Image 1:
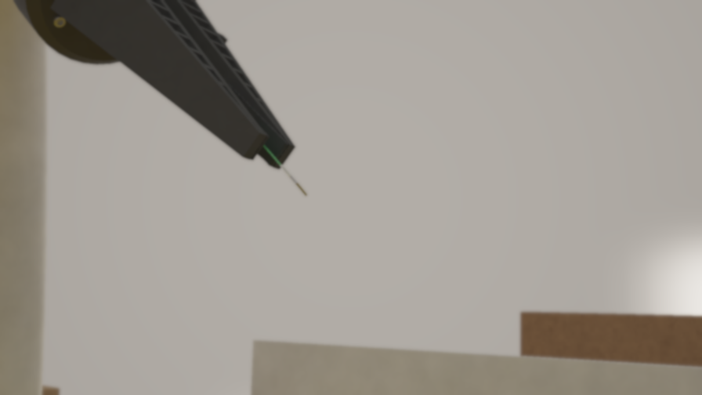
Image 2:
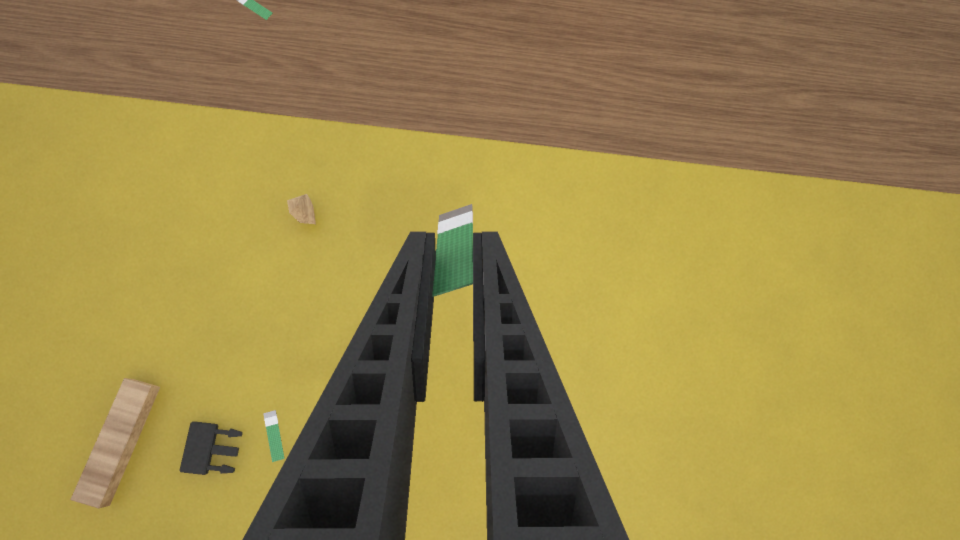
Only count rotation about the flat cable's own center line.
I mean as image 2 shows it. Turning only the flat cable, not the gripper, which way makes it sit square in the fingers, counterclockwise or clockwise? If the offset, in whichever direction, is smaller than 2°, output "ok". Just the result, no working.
clockwise
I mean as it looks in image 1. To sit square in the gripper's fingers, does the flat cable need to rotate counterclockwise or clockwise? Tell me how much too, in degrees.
counterclockwise, 21°
